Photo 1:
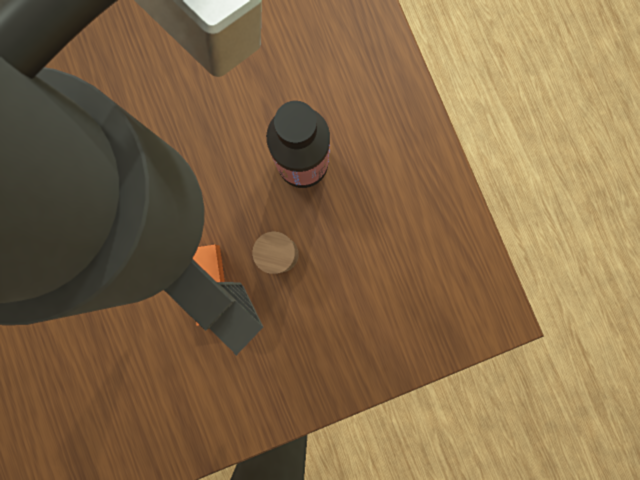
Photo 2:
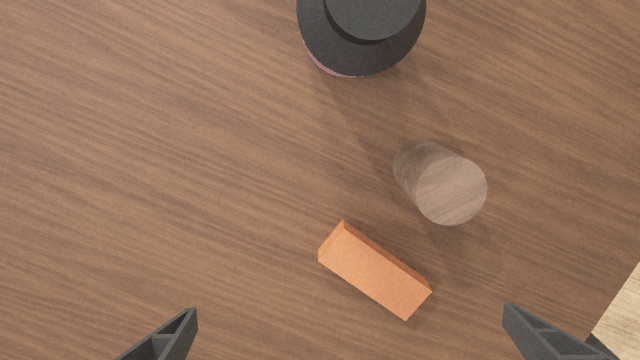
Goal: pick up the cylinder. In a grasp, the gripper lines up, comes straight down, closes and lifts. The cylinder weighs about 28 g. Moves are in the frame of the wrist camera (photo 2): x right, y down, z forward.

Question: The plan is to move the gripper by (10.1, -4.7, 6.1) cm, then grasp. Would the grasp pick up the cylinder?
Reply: No
